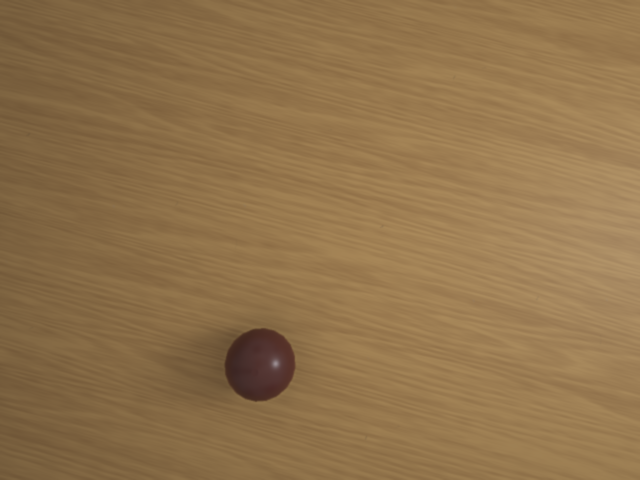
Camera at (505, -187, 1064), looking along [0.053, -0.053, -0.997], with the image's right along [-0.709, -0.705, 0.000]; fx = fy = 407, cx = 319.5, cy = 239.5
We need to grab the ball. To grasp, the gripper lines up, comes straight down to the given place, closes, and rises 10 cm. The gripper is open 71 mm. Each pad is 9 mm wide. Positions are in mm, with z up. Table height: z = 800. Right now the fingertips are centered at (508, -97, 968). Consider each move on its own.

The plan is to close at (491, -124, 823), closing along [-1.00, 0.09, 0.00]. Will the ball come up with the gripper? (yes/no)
yes

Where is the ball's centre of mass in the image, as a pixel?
(260, 363)

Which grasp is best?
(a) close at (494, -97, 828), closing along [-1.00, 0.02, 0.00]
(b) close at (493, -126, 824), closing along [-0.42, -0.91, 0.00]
(b)

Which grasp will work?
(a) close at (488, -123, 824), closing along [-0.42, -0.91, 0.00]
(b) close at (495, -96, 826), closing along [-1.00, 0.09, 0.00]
(a)

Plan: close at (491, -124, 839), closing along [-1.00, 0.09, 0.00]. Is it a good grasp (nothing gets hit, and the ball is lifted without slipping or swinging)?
No

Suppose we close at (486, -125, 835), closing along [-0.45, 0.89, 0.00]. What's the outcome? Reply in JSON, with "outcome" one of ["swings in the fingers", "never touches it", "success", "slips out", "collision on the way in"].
{"outcome": "slips out"}

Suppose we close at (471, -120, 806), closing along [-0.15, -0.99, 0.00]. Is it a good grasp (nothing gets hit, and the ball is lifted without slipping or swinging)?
No

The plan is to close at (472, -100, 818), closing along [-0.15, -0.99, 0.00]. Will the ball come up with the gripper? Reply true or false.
false
